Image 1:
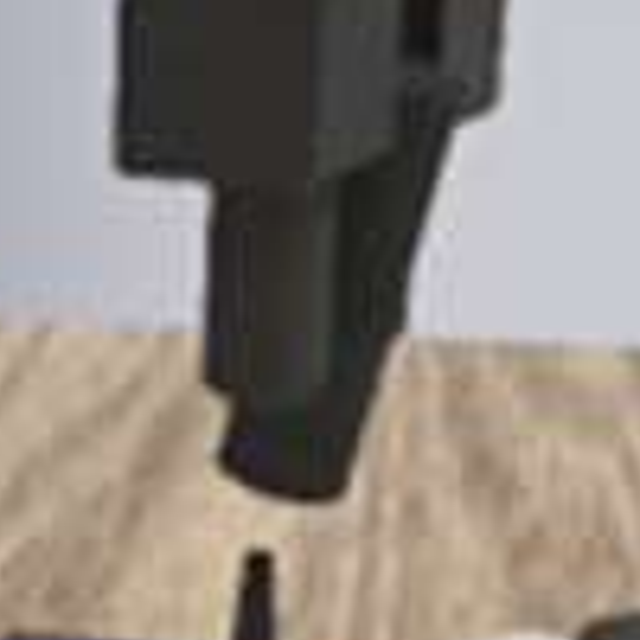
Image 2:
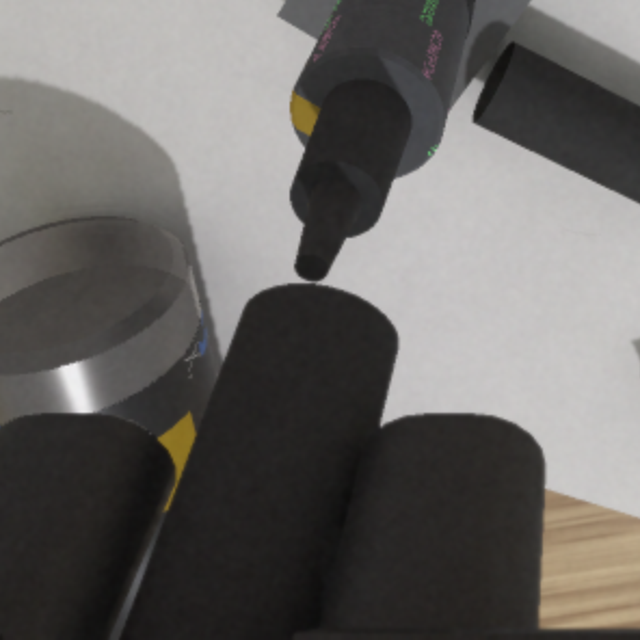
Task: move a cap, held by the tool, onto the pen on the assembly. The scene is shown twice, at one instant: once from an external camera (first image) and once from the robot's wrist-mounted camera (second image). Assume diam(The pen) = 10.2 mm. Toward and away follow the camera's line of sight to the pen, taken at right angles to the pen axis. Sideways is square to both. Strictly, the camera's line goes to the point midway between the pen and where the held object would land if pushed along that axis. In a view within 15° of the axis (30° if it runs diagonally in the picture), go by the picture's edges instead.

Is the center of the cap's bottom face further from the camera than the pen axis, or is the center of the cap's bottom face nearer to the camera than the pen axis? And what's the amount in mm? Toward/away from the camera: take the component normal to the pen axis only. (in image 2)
further, 0.2 mm

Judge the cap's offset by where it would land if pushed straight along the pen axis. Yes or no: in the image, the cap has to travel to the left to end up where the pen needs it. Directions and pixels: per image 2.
Yes

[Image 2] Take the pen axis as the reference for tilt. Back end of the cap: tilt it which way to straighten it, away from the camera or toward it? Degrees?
Toward the camera, 15°

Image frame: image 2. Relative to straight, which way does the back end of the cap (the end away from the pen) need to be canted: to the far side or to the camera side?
Camera side
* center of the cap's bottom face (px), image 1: (280, 477)
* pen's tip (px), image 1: (258, 552)
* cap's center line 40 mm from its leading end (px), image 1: (396, 72)
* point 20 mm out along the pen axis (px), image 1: (268, 344)
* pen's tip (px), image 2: (311, 268)
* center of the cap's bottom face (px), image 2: (321, 329)
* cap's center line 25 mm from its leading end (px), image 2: (227, 638)
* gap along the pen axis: 6.9 mm
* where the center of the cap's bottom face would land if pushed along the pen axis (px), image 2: (338, 278)
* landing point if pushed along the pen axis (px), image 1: (276, 548)

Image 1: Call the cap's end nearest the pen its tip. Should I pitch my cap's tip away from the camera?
No.

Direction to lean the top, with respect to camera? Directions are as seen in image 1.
Away from the camera.
